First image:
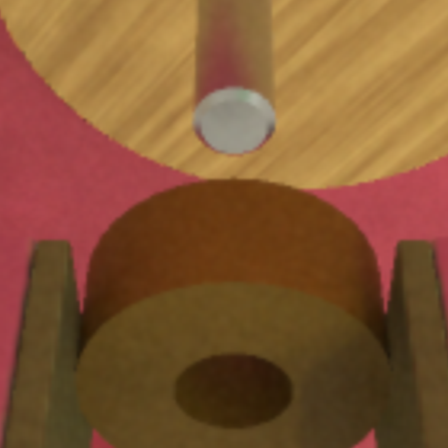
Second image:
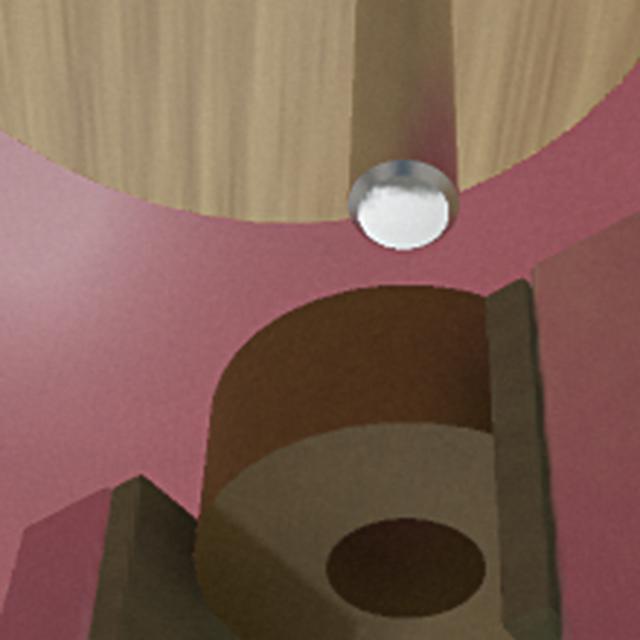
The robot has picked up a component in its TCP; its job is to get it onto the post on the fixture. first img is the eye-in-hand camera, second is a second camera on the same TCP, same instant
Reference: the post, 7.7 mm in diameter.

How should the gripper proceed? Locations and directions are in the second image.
It's lined up and straight, so guide it straight on.

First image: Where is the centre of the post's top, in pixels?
[234, 127]

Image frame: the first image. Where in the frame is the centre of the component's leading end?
[233, 288]

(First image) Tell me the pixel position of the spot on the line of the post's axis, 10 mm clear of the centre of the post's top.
[234, 200]

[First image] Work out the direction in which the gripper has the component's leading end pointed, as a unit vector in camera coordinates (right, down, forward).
[0.00, -0.76, 0.65]

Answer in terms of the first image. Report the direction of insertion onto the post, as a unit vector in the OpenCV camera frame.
[0.00, -0.76, 0.65]

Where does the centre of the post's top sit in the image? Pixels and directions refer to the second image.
[403, 213]

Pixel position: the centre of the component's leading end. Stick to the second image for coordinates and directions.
[406, 430]

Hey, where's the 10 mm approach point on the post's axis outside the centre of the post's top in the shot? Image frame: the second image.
[403, 311]

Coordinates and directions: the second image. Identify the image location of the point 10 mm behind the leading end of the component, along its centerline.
[406, 560]

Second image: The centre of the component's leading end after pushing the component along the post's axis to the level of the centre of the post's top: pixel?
[406, 214]

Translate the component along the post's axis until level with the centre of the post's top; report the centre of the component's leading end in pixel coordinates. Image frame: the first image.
[233, 126]
